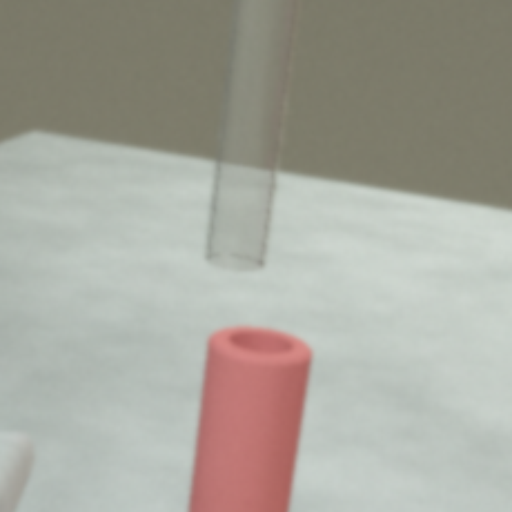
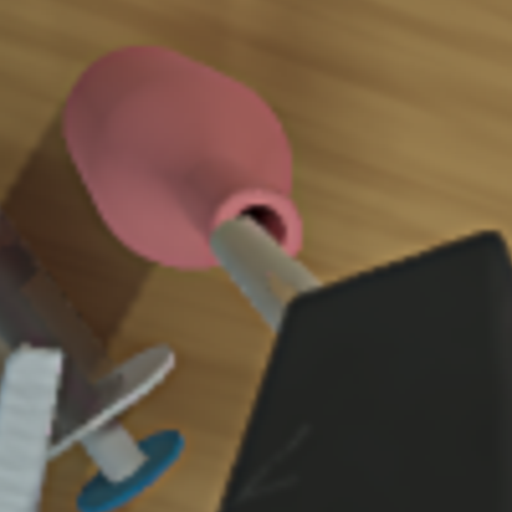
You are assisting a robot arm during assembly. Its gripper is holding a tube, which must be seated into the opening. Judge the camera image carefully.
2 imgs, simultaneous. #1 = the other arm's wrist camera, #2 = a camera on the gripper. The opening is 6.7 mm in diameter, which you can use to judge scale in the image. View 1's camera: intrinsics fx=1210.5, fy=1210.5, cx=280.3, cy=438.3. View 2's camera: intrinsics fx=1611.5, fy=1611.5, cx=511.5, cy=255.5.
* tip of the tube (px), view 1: (235, 262)
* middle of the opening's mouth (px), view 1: (260, 342)
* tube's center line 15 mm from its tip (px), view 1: (253, 108)
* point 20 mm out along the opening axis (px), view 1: (287, 144)
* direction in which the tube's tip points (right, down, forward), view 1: [-0.13, 0.91, 0.38]
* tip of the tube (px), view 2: (237, 242)
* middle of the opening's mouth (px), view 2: (257, 232)
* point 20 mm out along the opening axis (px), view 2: (289, 262)
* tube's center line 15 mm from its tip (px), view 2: (260, 266)
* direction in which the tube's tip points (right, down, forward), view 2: [-0.31, -0.17, 0.93]
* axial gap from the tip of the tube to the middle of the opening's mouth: 8.0 mm
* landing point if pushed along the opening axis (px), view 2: (227, 231)
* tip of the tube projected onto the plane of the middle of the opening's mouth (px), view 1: (225, 339)
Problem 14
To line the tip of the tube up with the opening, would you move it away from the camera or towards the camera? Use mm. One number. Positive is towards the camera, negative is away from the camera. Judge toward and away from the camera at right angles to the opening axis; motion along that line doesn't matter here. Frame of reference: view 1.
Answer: -0.4
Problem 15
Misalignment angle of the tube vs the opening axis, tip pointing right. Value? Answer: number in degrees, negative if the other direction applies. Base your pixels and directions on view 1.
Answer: 0
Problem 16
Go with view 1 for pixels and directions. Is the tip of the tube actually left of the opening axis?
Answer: yes
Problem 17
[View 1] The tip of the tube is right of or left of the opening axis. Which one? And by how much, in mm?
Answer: 3.6 mm left
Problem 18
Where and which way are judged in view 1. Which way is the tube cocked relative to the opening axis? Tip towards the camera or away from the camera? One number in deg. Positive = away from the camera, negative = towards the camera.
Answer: 0
